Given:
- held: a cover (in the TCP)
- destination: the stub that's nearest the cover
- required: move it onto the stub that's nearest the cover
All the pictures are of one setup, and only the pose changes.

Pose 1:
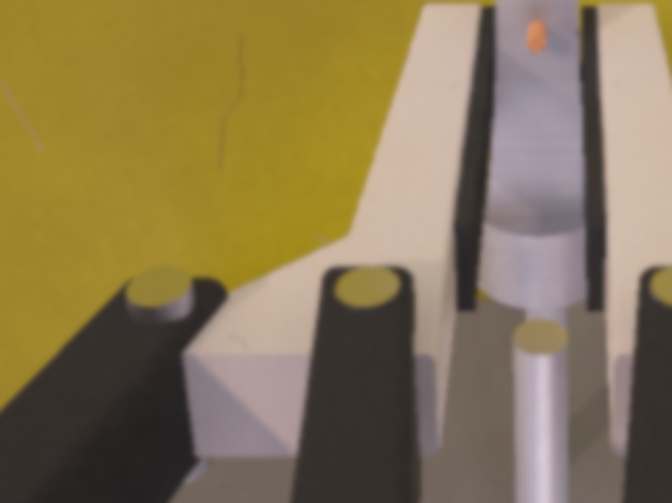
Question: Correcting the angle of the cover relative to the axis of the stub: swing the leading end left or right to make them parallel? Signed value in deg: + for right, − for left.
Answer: 0
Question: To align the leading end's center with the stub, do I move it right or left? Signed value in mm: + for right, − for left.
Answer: 0.0
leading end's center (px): [539, 265]
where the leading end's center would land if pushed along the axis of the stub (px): [540, 337]

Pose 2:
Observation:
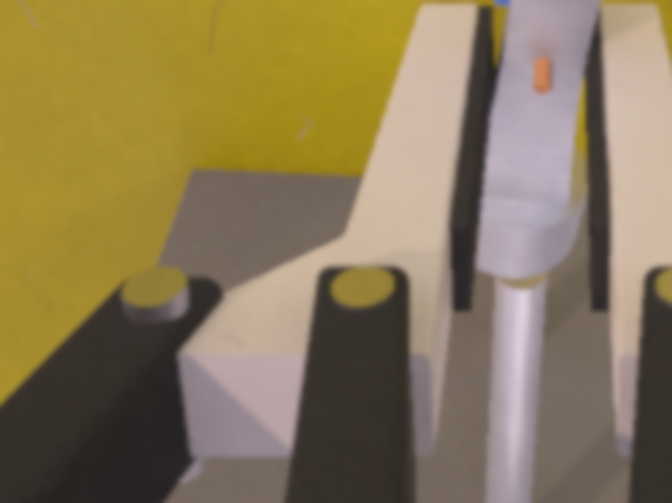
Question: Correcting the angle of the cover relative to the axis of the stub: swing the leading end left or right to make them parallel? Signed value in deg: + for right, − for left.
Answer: 5
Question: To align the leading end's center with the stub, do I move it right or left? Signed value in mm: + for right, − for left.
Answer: 1.5
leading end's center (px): [511, 221]
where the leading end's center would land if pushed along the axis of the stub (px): [508, 278]

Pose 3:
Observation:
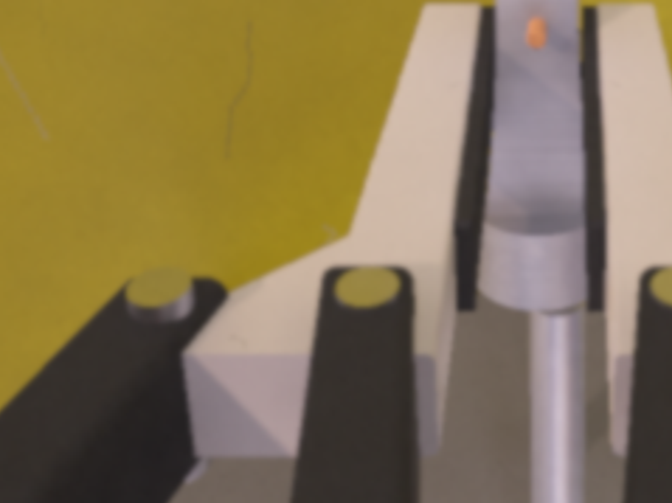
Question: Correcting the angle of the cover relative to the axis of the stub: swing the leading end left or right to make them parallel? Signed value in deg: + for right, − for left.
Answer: 0
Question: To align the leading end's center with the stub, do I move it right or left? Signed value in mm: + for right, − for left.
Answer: 2.0
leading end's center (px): [539, 268]
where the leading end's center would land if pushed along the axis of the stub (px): [540, 300]

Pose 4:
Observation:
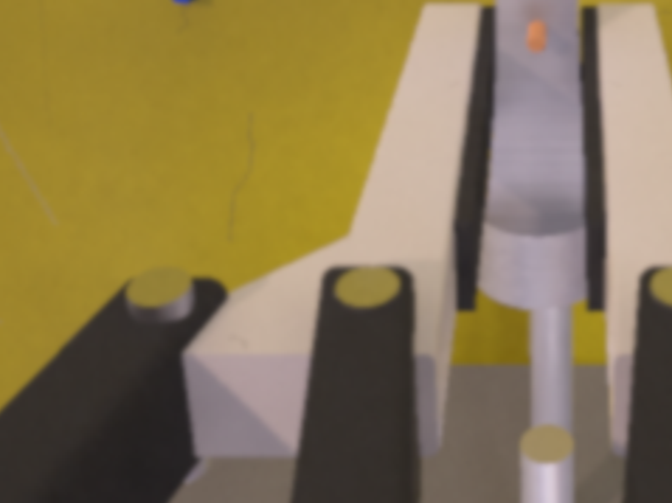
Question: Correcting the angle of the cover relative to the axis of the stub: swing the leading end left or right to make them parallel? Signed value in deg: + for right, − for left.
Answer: 0
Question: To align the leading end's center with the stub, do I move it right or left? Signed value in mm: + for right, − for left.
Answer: 0.7
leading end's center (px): [539, 265]
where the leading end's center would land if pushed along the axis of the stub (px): [541, 437]

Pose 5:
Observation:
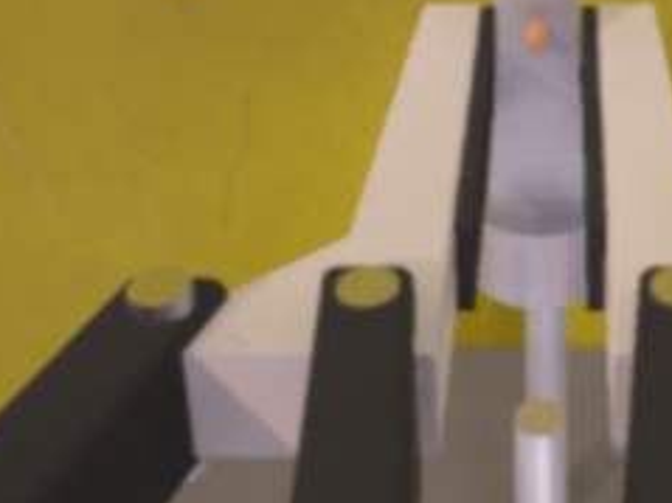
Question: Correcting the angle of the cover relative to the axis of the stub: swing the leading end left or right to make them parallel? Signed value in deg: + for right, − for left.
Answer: 0
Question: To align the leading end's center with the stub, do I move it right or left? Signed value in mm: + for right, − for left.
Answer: -0.2
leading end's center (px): [540, 265]
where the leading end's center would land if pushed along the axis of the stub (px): [541, 417]

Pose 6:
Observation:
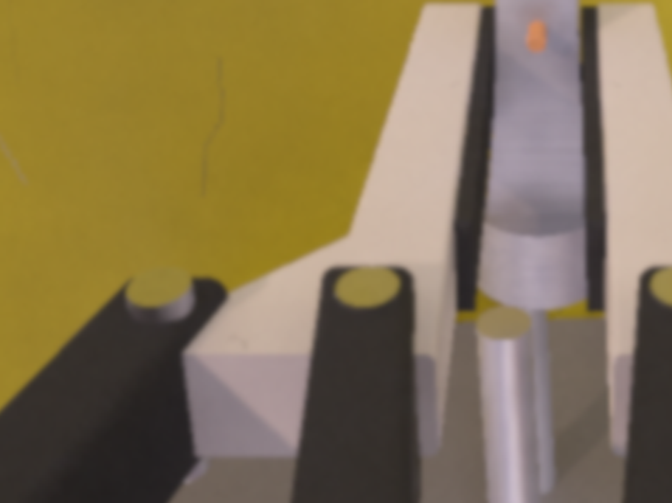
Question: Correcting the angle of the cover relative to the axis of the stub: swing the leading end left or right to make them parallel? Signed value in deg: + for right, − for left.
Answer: 2
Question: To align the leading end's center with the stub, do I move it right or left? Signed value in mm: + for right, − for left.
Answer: -4.5
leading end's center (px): [539, 265]
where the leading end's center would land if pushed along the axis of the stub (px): [542, 321]

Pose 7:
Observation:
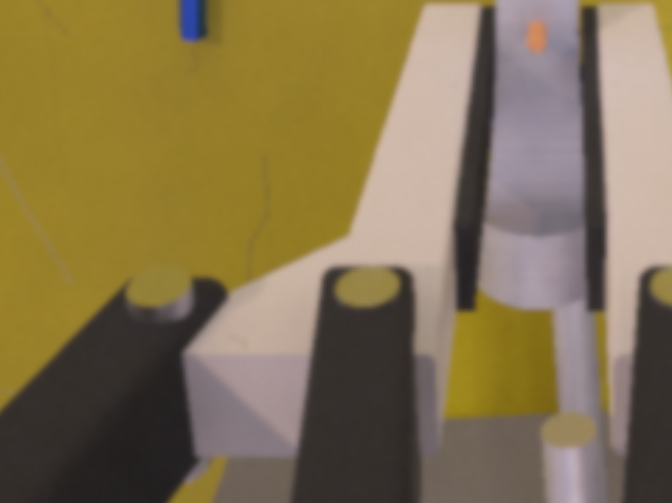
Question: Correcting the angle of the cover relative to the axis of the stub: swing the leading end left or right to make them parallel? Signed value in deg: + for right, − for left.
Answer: 3
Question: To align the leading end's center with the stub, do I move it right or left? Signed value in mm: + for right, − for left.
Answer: 1.9
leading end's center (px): [539, 265]
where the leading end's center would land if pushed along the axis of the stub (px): [550, 412]

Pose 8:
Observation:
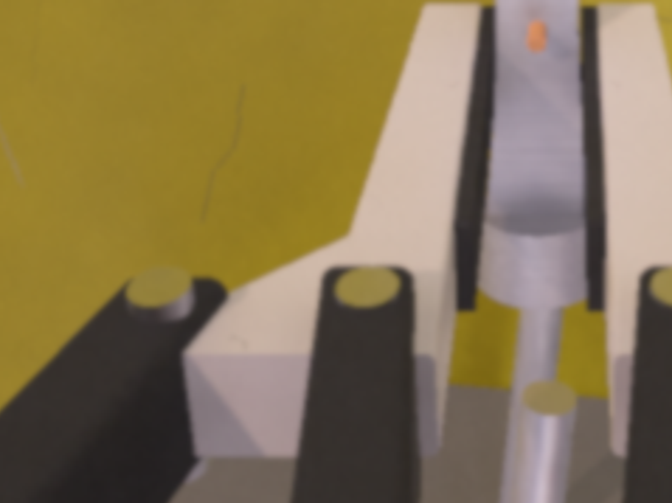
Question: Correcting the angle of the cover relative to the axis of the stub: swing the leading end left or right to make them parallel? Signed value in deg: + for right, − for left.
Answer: -6
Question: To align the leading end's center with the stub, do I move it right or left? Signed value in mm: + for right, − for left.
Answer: 2.8
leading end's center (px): [539, 265]
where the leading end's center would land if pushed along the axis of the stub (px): [527, 375]
